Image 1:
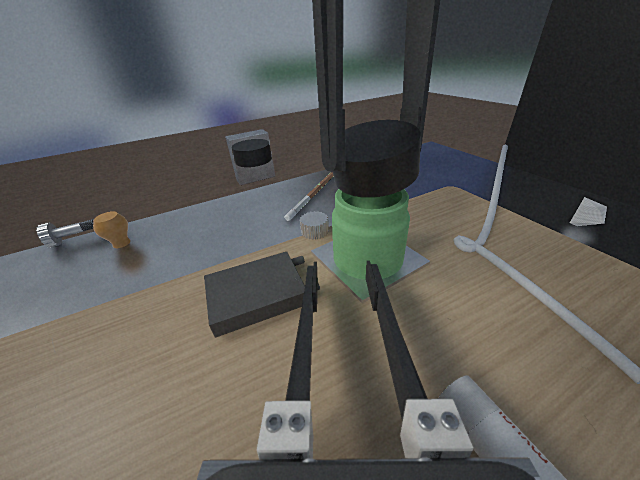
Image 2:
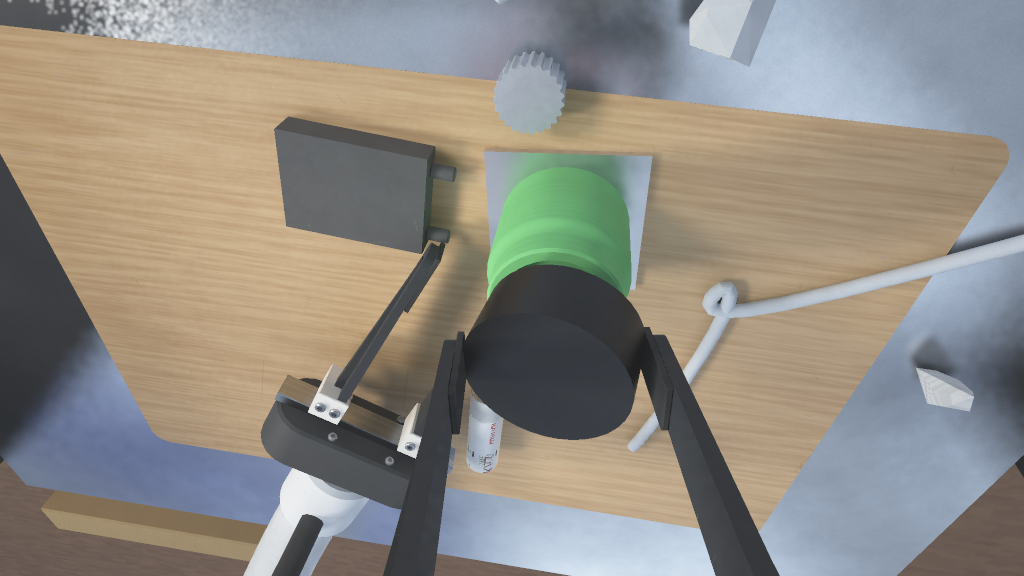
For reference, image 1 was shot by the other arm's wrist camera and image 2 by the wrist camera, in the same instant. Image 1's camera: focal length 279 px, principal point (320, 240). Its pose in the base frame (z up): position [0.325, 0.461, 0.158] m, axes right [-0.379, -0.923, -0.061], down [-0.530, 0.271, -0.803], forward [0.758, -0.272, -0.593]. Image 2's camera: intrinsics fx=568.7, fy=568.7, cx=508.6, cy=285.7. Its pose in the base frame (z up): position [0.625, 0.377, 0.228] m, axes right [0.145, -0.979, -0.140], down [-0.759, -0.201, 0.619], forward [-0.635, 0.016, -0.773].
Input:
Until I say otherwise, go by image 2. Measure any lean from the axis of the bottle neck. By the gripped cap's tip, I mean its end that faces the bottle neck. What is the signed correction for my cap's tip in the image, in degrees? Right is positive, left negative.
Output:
-11°

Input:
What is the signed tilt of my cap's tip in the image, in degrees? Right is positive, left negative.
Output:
11°

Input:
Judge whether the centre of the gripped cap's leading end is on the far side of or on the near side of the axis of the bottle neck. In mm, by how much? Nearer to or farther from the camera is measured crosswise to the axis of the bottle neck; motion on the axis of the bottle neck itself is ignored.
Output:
1.7 mm to the near side

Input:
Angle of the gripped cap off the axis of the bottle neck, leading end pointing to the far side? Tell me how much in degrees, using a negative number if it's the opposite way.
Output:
-1
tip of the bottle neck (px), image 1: (371, 194)
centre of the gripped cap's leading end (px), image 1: (375, 173)
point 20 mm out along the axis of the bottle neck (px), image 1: (372, 167)
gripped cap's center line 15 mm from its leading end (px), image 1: (373, 153)
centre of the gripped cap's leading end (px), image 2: (563, 330)
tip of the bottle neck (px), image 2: (554, 306)
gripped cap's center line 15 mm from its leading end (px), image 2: (552, 359)
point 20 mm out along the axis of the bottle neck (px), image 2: (550, 342)
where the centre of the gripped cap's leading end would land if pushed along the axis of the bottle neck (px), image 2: (565, 304)
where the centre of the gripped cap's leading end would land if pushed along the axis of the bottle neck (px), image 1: (374, 191)

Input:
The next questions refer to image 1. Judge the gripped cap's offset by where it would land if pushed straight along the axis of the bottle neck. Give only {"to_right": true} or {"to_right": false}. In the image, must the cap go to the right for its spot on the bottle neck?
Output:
{"to_right": false}

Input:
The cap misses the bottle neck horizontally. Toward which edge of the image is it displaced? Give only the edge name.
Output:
right
